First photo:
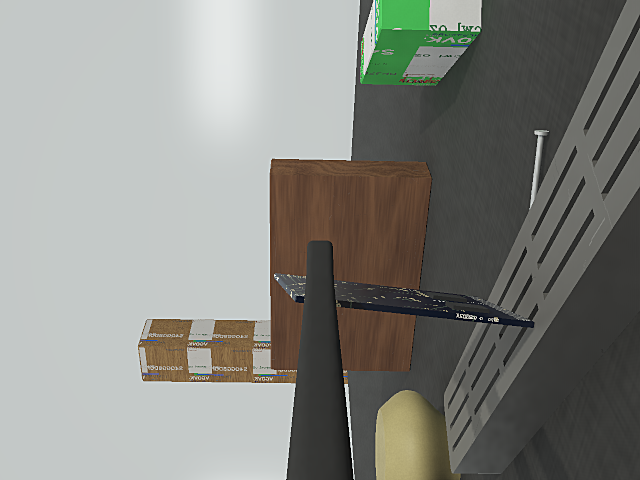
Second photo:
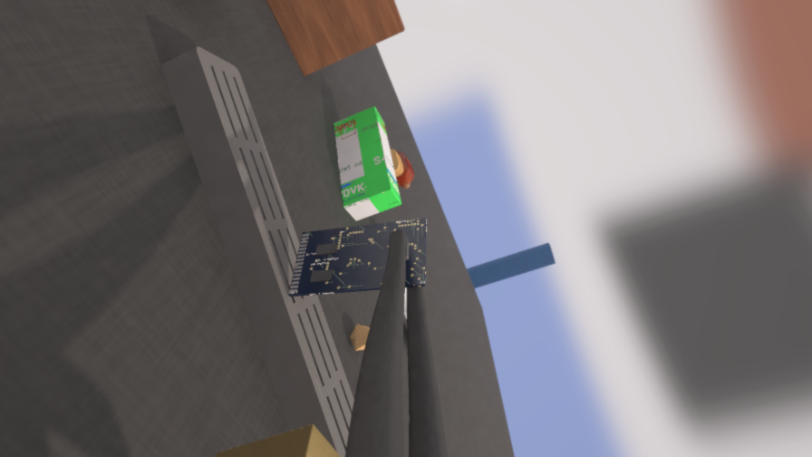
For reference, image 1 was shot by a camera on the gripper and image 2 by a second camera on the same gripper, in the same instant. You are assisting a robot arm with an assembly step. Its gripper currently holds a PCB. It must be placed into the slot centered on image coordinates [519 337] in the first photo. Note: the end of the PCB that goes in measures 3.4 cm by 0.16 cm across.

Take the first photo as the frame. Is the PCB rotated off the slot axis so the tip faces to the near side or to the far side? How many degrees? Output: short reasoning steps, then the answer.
If it were straight, the PCB would be seen about 74° from end-on
It's seen about 62° from end-on
Its back end leans 74 - 62 = 12° to the near side, so its tip points to the far side
Final answer: 12 degrees to the far side
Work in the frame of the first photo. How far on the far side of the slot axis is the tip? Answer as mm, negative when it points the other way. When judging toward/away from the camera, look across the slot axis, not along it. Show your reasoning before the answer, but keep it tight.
The first photo: tip at (503, 311), slot at (519, 337)
The second photo: tip at (296, 263), slot at (281, 266)
Let g be the gap along the axis, d the offset away from the first photo's camera, and s the offset downward in the first photo
s ≈ -7.0 mm
In the first photo it looks 4.0 mm out along the axis: 0.96 g + 0.3 d + 0.01 s = 4.0
In the second photo it looks 0.6 mm across the axis (down is positive): -0.88 d - 0.48 s = 0.6
Solving: g = 3.3 mm, d = 3.1 mm
Final answer: 3.1
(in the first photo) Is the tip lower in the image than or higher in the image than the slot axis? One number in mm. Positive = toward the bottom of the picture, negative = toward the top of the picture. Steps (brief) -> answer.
Tip at (503, 311), slot at (519, 337)
Gap along the axis ≈ 3.3 mm
Pushed straight in, it lands at (515, 311)
Its miss has a component of 25.9 px toward the top of the picture
Scale that way ≈ 3.72 px/mm
Offset = 25.9 / 3.72 = 7.0 mm
Final answer: -7.0
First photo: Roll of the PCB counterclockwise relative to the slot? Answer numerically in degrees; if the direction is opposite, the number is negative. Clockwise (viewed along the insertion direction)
-40
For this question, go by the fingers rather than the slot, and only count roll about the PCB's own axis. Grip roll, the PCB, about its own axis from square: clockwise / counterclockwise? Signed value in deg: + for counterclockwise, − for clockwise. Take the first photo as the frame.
22
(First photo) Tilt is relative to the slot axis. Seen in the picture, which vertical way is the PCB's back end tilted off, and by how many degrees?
Up, 5°
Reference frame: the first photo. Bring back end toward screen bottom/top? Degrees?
Toward screen bottom, 5°
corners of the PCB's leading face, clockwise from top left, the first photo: (477, 296), (535, 321), (534, 328), (476, 301)
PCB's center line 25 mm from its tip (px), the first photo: (417, 301)
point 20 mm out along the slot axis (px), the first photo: (445, 336)
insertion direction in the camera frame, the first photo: [1.00, 0.02, 0.03]
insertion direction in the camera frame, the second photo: [-0.93, 0.32, 0.20]
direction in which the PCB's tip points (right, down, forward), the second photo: [-0.97, 0.11, 0.21]
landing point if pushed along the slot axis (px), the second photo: (290, 265)
